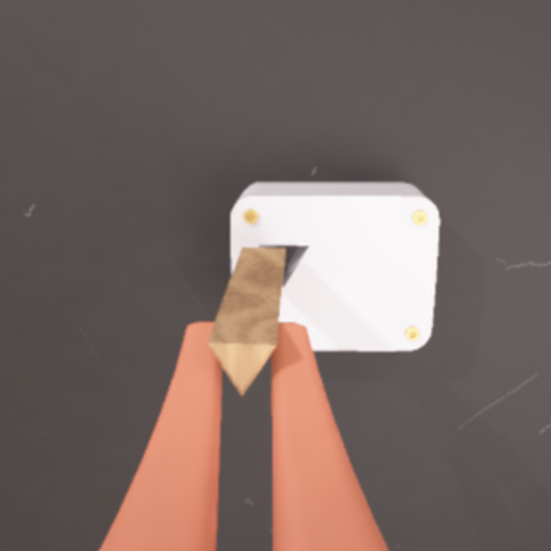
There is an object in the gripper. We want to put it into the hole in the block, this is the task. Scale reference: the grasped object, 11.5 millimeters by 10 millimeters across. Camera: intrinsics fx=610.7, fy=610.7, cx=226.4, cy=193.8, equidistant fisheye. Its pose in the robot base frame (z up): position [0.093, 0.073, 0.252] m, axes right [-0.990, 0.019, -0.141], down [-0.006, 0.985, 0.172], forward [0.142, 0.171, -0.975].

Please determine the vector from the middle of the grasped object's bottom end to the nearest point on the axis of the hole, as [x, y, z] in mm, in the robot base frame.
[-5.1, 1.6, 0.0]
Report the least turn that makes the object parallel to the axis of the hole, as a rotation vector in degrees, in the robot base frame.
[0, 1, 0]
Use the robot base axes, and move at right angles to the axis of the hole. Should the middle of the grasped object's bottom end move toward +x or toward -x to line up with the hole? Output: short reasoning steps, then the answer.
Move to the right ≈ 5.3 mm, along [-0.97, 0.23, 0.00]
Move further from the camera ≈ 0.4 mm, along [0.23, 0.97, 0.00]
x: 5.3 × -0.97 + 0.4 × 0.23 = -5.0 mm
Final answer: -x
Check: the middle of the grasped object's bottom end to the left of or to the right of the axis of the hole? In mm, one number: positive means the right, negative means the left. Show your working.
Tip at (263, 259), hole at (284, 259)
Gap along the axis ≈ 5.5 mm
Pushed straight in, it lands at (265, 253)
Its miss has a component of 19.5 px to the left
Scale that way ≈ 3.67 px/mm
Offset = 19.5 / 3.67 = 5.3 mm
Final answer: -5.3
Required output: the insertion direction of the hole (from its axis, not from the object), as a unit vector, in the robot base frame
[0.00, 0.00, -1.00]
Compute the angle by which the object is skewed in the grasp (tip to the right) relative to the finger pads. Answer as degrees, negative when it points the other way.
5
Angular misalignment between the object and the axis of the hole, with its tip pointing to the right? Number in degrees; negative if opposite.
-1
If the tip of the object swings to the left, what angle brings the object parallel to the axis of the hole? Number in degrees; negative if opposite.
-1
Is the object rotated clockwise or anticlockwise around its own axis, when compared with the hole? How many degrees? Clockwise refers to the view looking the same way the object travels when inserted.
1° clockwise
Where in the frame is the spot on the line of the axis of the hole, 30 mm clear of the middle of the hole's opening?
(277, 296)
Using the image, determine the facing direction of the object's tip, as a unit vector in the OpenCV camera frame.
[0.12, -0.18, 0.98]
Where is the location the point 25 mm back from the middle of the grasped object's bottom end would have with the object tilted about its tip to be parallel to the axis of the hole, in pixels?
(254, 289)
